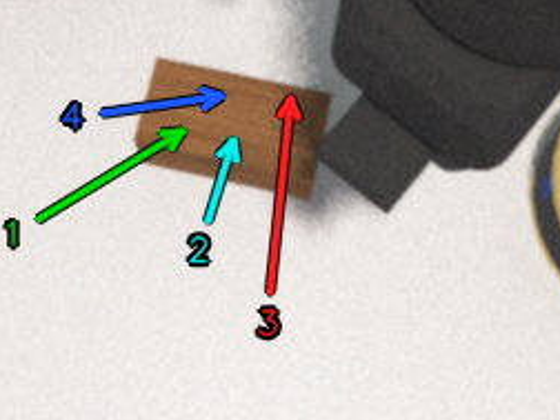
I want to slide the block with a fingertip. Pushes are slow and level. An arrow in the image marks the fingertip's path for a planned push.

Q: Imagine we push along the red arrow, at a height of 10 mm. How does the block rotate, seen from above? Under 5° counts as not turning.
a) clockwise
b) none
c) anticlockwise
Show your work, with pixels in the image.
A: The push goes from (270, 292) to (290, 98).
In the image, it goes mostly up.
The center of mass is at (234, 129).
The push's line passes right of the center of mass.
Pushing up, right of the center of mass, turns it counterclockwise.
Answer: c
